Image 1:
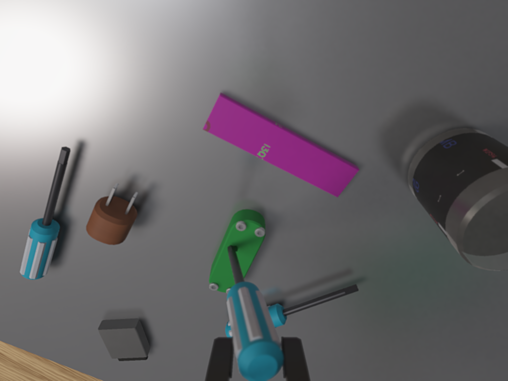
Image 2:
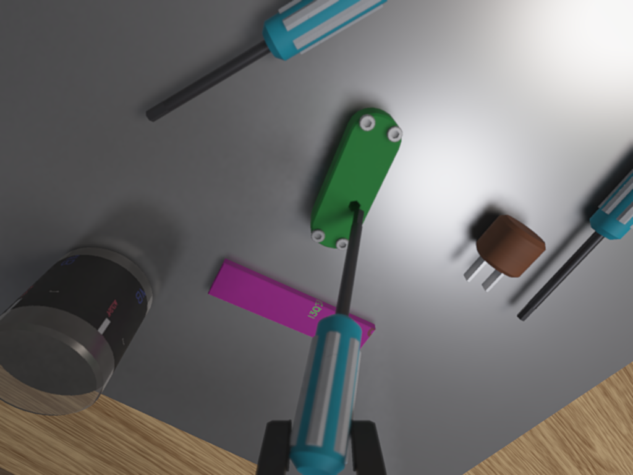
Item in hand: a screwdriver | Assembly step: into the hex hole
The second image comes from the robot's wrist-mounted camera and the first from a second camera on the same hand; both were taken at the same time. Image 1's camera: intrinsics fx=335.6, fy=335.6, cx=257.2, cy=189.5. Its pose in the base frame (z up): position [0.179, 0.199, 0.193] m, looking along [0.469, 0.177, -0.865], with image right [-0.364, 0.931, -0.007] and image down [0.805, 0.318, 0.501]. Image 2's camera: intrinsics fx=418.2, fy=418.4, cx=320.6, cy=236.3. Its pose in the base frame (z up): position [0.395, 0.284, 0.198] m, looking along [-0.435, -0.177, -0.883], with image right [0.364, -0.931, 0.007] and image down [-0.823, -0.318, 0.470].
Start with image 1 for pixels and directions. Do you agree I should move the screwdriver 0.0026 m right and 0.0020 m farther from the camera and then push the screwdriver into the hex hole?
No. Tilt the screwdriver's tail end 8.3° left and 19.2° farther from the camera, pivoting on its tip. Turn it 21.4° clockwise, as seen from its tail end. Then make that move, and push it straight in.
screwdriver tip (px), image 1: [230, 248]
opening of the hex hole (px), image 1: [234, 249]
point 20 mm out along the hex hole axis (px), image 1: [232, 269]
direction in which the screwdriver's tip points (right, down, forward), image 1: [-0.18, -0.20, 0.96]
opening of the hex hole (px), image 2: [354, 206]
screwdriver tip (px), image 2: [359, 212]
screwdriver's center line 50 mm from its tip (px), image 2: [344, 296]
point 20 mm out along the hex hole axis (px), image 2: [357, 224]
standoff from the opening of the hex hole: 0.0020 m
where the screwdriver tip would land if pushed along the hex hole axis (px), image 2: [358, 210]
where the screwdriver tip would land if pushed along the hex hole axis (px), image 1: [231, 246]
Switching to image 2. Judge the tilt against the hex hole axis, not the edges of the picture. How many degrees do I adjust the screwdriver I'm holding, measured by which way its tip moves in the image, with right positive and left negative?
-14.2°
